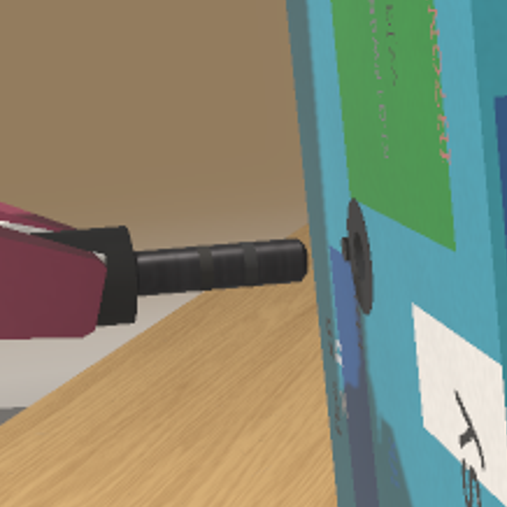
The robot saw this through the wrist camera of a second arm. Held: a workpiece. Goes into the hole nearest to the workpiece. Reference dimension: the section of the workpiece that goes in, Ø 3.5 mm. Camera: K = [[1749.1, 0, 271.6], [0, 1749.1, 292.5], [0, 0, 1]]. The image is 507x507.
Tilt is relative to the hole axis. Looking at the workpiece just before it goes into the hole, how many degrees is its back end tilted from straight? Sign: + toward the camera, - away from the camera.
+6°
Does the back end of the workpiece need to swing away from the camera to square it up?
Yes
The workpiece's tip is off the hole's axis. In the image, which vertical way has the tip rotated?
Down
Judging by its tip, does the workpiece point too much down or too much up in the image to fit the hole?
down
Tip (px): x=304, y=259
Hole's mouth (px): x=360, y=256
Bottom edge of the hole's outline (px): x=363, y=282
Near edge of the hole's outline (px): x=364, y=256
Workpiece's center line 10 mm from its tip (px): x=179, y=270
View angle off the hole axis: 80°
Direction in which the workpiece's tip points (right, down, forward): [0.97, -0.09, 0.23]
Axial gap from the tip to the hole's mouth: 0.0042 m
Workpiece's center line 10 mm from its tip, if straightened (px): x=178, y=275
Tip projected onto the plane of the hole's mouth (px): x=356, y=252
